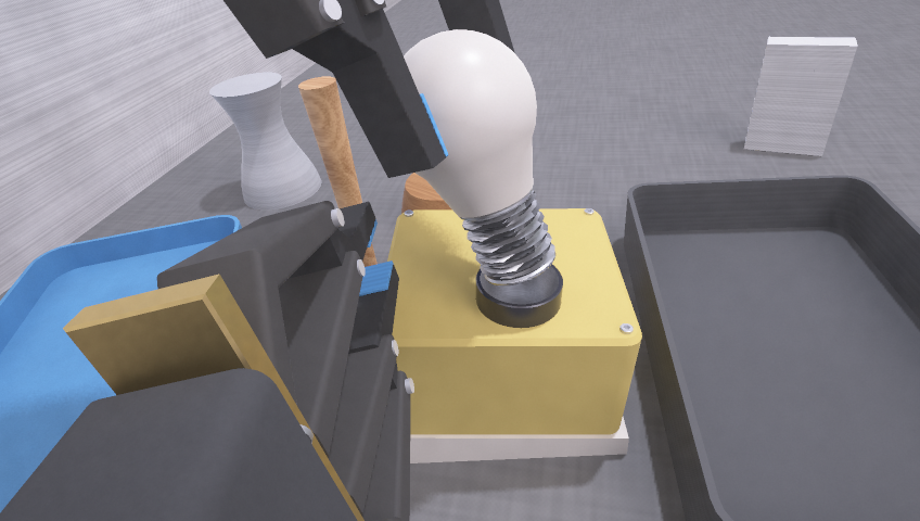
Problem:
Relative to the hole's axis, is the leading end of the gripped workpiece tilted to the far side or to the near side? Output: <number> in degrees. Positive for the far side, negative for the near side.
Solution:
-9
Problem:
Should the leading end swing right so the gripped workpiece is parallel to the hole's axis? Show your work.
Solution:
Leading end at (520, 265)
50 mm back along its center line: (465, 125)
If it were straight, that would be at (527, 123)
The difference has a component of 62.8 px left
At about 3.47 px/mm, that's 62.8 / 3.47 = 18.1 mm
Its tail end leans asin(18.1 / 50) = 21° that way, so its leading end points right
So: no
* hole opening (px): (519, 278)
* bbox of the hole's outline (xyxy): [480, 255, 558, 304]
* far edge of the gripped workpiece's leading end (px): (522, 249)
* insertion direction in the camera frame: [0.02, 0.80, 0.60]
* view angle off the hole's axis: 51°
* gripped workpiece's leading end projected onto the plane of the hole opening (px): (519, 280)
